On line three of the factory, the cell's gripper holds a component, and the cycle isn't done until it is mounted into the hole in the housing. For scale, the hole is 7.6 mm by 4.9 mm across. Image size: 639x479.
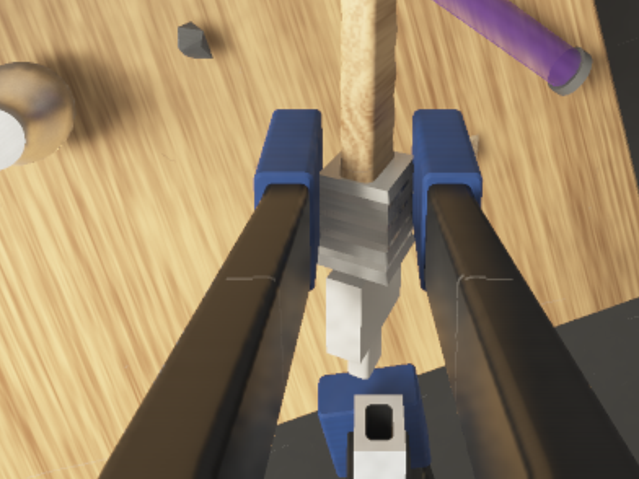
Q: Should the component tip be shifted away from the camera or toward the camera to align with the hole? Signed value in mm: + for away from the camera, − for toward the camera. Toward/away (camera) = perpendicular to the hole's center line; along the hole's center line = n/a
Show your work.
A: Tip at (364, 363), hole at (379, 421)
Gap along the axis ≈ 11.9 mm
Pushed straight in, it lands at (364, 416)
Its miss has a component of 5.2 px away from the camera
Scale that way ≈ 4.62 px/mm
Offset = 5.2 / 4.62 = 1.1 mm
Answer: -1.1
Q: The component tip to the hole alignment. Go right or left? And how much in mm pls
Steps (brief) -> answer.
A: Tip at (364, 363), hole at (379, 421)
Gap along the axis ≈ 11.9 mm
Pushed straight in, it lands at (364, 416)
Its miss has a component of 14.6 px left
Scale that way ≈ 5.35 px/mm
Offset = 14.6 / 5.35 = 2.7 mm
Answer: right, 2.7 mm
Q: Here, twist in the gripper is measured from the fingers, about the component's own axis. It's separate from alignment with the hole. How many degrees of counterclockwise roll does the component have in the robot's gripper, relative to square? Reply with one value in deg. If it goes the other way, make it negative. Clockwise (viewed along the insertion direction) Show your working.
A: Across its tip, its midline runs from (354, 359) to (375, 367)
Square in the fingers, that would run from (353, 363) to (376, 363)
So it's rolled about 24° clockwise
Answer: -24
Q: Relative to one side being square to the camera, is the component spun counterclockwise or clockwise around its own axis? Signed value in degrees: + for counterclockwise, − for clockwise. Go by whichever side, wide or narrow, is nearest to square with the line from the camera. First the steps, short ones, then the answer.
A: Across its tip, its midline runs from (354, 359) to (375, 367)
Square to the camera, that would run from (353, 363) to (376, 363)
So it's rolled about 23° clockwise
Answer: -23
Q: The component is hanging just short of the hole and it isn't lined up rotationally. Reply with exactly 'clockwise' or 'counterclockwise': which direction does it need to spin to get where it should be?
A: counterclockwise
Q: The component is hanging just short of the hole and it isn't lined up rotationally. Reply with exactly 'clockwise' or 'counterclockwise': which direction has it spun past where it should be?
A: clockwise
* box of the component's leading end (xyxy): [348, 348, 380, 380]
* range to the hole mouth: 15.2 cm
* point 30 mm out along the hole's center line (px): (380, 283)
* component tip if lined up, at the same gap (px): (379, 368)
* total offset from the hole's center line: 2.9 mm
